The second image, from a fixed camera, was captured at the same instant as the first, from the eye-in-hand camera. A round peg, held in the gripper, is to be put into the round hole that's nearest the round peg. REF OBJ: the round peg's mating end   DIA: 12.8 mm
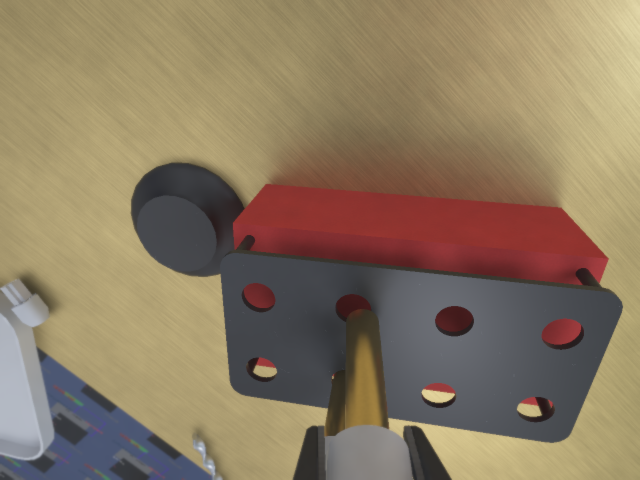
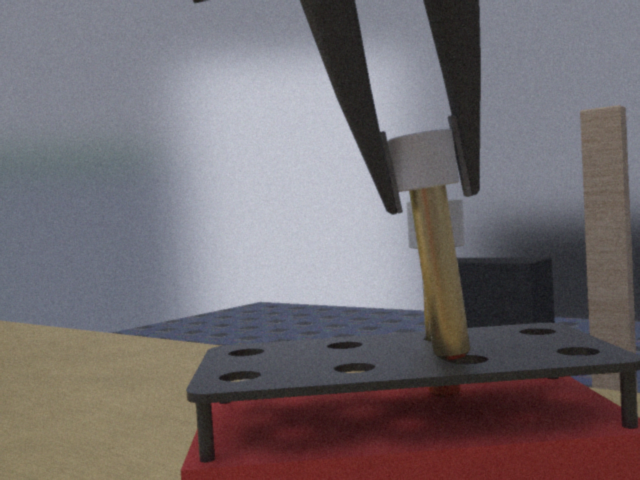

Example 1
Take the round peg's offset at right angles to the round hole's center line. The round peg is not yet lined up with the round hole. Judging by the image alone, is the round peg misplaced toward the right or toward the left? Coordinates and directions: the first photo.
Toward the right

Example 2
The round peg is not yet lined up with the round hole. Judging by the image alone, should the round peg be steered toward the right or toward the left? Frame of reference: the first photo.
Toward the left

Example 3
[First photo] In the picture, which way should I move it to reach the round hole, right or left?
left

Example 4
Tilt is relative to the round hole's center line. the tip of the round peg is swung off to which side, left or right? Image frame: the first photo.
left

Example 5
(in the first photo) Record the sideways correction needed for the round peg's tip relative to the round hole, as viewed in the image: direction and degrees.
Right, 6°

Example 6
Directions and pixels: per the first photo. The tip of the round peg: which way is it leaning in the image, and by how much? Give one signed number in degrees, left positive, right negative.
6°

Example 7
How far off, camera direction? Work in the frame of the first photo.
3.9 mm too far from the camera.
